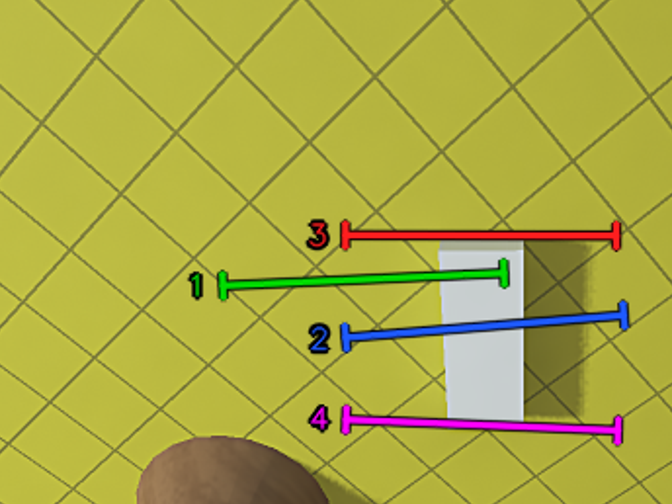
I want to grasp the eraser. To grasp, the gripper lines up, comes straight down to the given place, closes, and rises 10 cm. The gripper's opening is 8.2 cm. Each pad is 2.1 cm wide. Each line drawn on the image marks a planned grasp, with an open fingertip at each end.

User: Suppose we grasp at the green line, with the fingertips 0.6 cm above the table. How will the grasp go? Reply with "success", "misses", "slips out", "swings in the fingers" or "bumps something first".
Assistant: bumps something first
